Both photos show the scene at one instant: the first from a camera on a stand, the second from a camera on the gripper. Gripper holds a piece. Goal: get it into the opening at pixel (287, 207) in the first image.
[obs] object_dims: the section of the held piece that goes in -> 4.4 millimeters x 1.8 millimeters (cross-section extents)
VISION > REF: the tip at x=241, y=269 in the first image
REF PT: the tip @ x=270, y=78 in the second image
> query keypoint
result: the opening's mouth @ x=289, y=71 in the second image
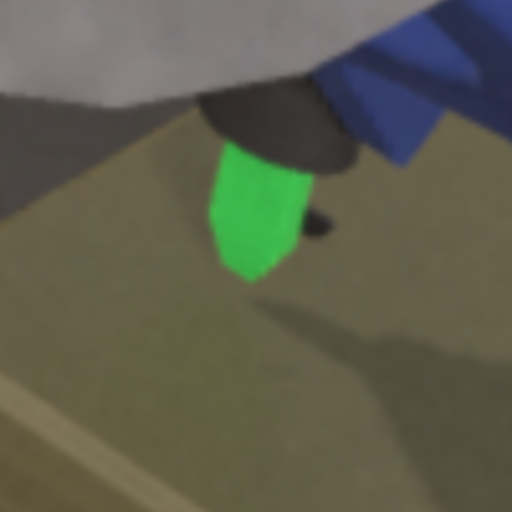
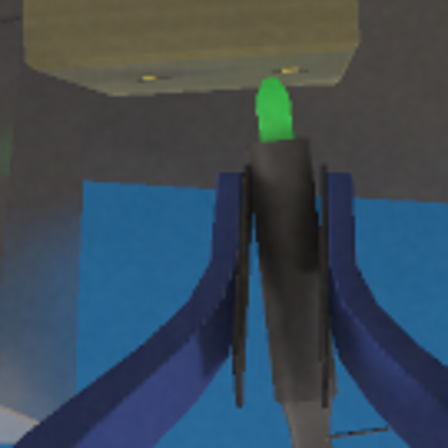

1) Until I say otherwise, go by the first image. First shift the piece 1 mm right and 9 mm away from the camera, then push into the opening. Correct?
Not yet. Swing the piece's back end 4 degrees right, pivoting on its tip. Turn it 4 degrees counterclockwise, as seen from its back end. Then make that move, and slide it straight in.
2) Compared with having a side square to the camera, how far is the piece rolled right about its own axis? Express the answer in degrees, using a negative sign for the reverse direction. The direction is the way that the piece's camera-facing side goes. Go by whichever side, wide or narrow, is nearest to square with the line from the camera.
-30
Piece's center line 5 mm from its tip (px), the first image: x=262, y=187
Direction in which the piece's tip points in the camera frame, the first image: [-0.23, 0.71, 0.66]
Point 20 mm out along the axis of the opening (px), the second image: x=296, y=208
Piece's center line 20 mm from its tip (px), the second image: x=286, y=224
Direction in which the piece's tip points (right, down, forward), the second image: [-0.11, -0.99, 0.02]
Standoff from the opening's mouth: 2 mm
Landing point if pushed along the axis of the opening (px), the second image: x=269, y=66
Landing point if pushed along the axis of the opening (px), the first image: x=232, y=295
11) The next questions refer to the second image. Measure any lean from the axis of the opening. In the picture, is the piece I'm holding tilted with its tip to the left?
Yes
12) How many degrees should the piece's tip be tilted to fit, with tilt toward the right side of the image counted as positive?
3°
